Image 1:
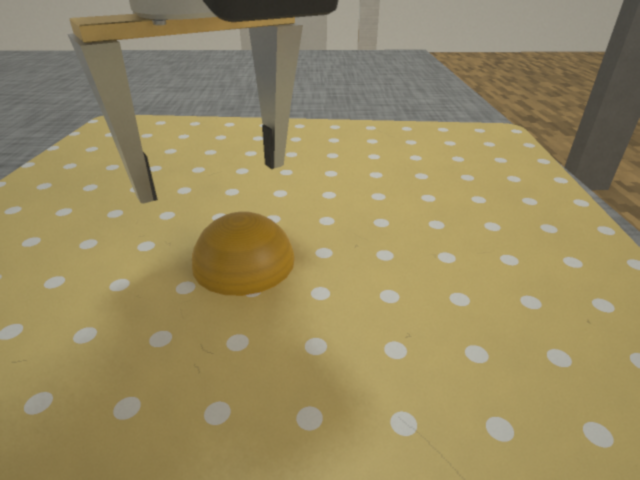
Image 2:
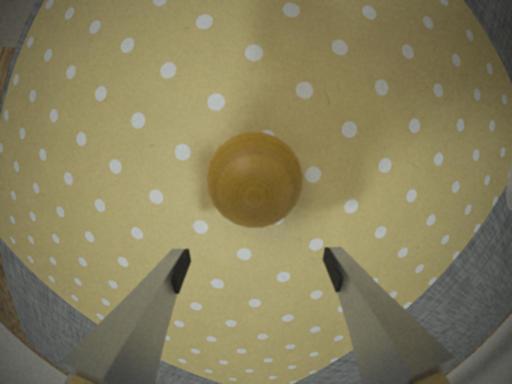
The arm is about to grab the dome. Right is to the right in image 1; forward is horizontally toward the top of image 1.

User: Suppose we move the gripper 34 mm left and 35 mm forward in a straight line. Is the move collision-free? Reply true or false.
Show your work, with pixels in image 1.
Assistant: Path of the gripper's tip: [215, 181] to [168, 153]
Height above the table: 37 mm to 37 mm
Nothing is in the way.
Answer: true
